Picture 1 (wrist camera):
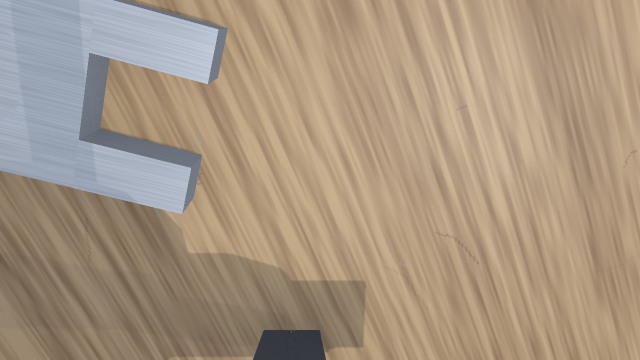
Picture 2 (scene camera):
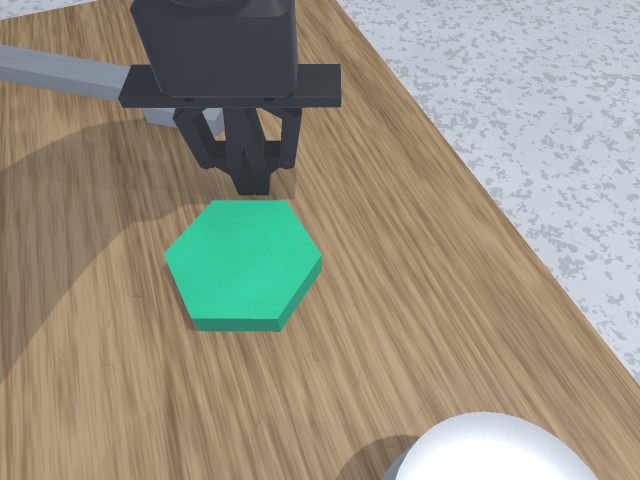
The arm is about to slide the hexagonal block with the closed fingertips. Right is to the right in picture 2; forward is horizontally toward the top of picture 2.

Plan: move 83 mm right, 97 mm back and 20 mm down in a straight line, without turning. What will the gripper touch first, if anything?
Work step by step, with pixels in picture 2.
Path of the gripper's tip: [254, 187] to [412, 363]
Height above the table: 6 mm to -14 mm
After 16 mm, a finger hits the hexagonal block at [269, 214].
Answer: The hexagonal block
